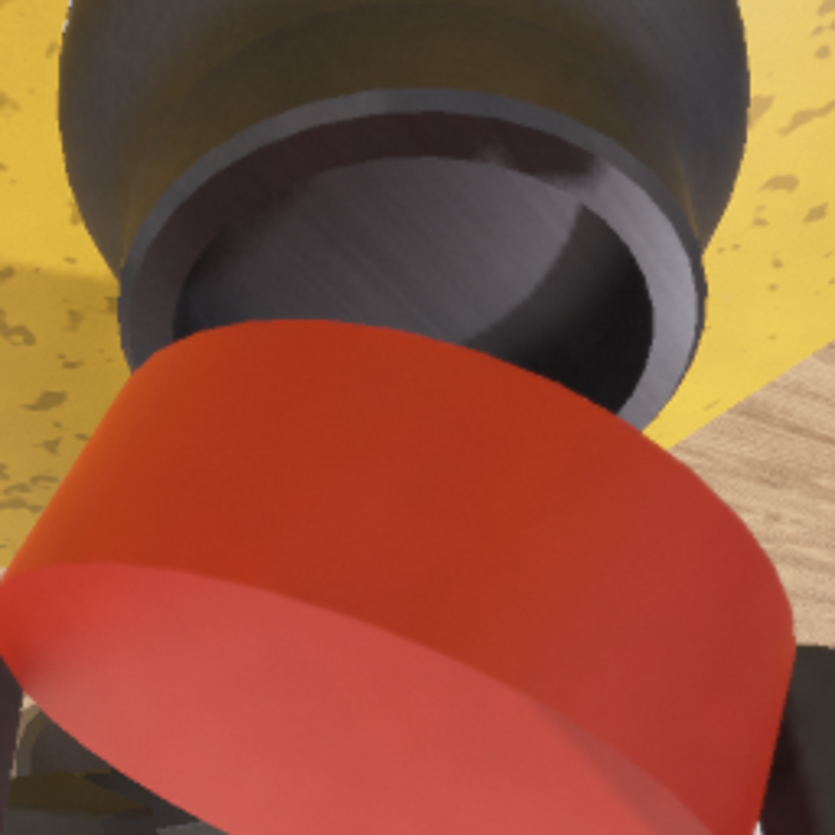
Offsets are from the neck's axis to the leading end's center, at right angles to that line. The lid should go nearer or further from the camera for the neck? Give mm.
Nearer, 1.8 mm.
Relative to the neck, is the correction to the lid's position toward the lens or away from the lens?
Toward the lens
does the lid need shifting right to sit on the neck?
no
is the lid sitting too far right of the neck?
yes
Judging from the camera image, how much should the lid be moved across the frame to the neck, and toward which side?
0.8 mm toward the left
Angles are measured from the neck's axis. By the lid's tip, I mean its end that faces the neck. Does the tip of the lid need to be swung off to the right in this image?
No.
